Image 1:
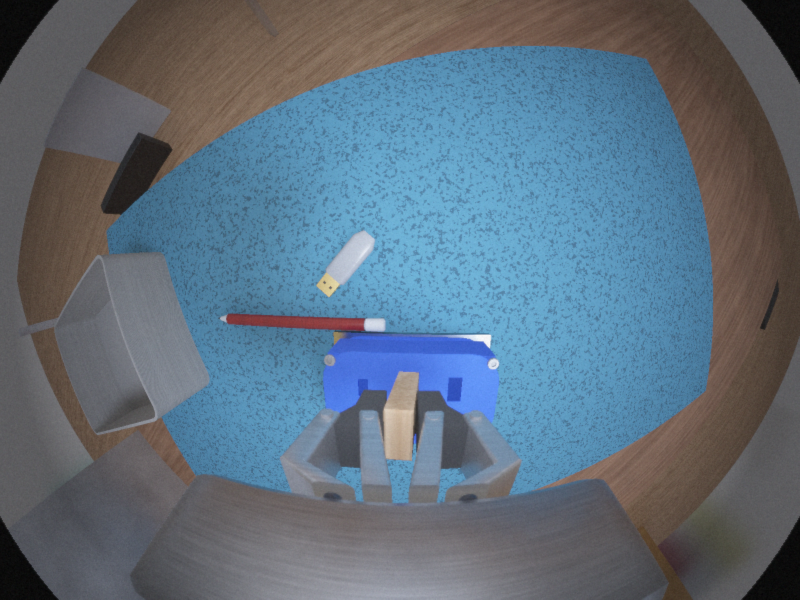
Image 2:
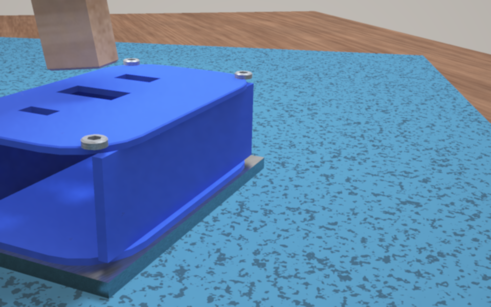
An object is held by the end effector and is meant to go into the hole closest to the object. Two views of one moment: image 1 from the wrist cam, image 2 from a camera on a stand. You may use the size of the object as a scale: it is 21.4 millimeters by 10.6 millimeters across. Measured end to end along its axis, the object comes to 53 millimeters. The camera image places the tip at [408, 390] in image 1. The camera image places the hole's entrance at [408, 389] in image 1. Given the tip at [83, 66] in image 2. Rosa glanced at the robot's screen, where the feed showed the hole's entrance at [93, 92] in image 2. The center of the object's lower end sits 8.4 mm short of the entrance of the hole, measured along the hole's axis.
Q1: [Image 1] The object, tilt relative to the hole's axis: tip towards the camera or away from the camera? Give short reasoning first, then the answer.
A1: Tip at [408, 390]
50 mm back along its center line: [398, 432]
If it were straight, that would be at [405, 448]
The difference has a component of 14.4 px towards the camera
At about 2.04 px/mm, that's 14.4 / 2.04 = 7.1 mm
Its tail end leans asin(7.1 / 50) = 8° that way, so its tip points away from the camera
Answer: away
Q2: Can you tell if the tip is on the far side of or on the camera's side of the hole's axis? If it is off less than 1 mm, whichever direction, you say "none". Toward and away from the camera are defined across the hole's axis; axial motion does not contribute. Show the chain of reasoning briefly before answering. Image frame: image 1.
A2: Image 1: tip at [408, 390], hole at [408, 389]
Image 2: tip at [83, 66], hole at [93, 92]
Let g be the gap along the axis, d the offset away from image 1's camera, and s the offset to the right in image 1
s ≈ -0.1 mm
In image 1 it looks 0.6 mm out along the axis: 0.45 g + 0.89 d = 0.6
In image 2 it looks 8.6 mm out along the axis: 0.97 g - 0.15 d + 0.18 s = 8.6
Solving: g = 8.3 mm, d = -3.5 mm
Answer: camera's side
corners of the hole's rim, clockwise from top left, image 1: [398, 371], [419, 372], [418, 406], [398, 405]
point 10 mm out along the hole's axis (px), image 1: [408, 397]
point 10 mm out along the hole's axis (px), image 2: [92, 62]
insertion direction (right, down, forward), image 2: [-0.03, 0.94, 0.33]
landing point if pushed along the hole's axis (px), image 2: [84, 91]
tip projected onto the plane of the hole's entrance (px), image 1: [408, 383]
